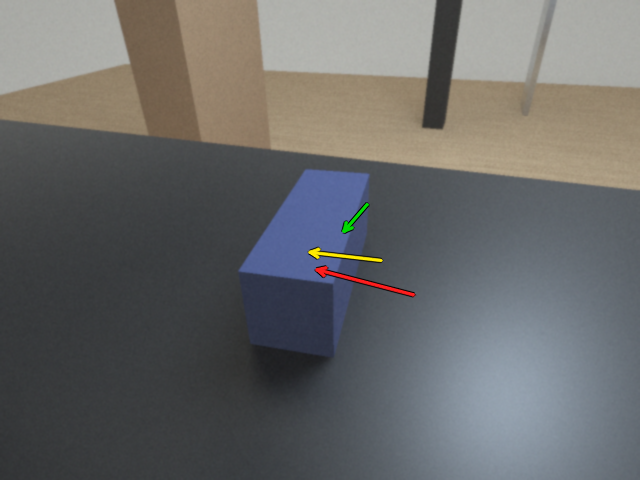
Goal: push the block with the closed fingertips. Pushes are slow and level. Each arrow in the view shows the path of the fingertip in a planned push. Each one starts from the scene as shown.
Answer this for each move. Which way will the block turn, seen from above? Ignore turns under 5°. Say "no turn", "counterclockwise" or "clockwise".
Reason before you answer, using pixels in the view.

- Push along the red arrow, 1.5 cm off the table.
Center of mass: (317, 247)
Path: (413, 294) to (317, 269)
Looking along the push, its line passes 0.9 cm left of the center of mass.
Pushing on the left turns it clockwise.
Answer: clockwise

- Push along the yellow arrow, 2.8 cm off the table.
Center of mass: (317, 247)
Path: (380, 260) to (310, 252)
Looking along the push, its line passes 1.0 cm left of the center of mass.
Pushing on the left turns it clockwise.
Answer: clockwise
